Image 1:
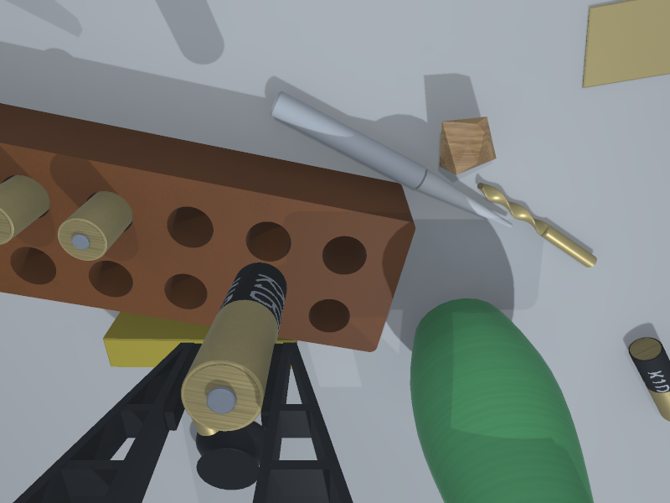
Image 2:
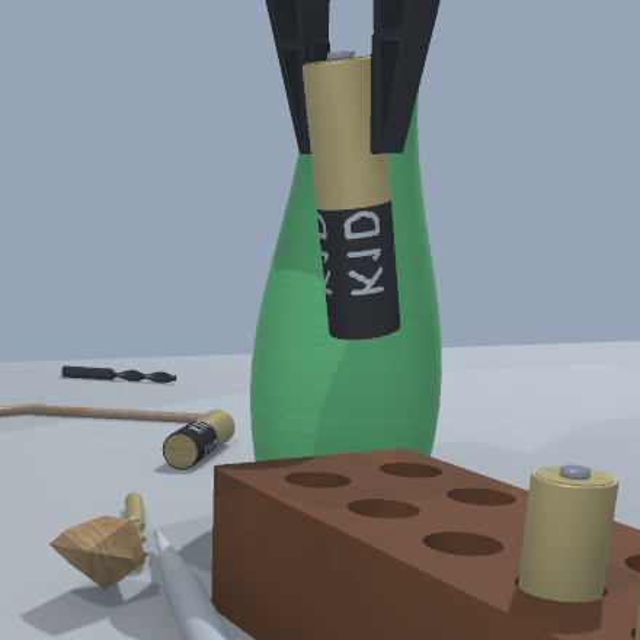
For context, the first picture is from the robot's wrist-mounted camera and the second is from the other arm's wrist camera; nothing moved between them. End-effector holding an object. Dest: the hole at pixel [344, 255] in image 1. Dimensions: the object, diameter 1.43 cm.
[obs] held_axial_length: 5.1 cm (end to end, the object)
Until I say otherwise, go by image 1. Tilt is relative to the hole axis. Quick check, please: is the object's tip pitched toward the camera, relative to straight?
No
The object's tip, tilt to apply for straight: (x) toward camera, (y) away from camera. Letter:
x
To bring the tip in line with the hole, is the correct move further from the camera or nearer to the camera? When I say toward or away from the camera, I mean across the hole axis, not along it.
Further
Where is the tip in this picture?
x=260, y=286
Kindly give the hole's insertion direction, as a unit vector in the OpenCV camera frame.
[0.00, -0.49, 0.87]
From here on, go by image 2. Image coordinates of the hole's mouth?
x=317, y=479
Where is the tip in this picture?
x=365, y=331
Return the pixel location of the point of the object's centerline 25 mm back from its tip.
x=353, y=202
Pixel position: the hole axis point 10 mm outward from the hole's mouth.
x=319, y=437
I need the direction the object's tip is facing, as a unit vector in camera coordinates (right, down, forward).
[0.12, 0.90, 0.42]
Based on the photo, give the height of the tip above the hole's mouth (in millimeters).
37.0
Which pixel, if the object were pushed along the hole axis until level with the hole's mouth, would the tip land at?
x=354, y=509
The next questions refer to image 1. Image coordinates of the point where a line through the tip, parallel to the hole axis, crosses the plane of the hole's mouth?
x=275, y=226
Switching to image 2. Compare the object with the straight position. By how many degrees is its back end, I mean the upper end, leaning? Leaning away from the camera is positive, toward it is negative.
-7°
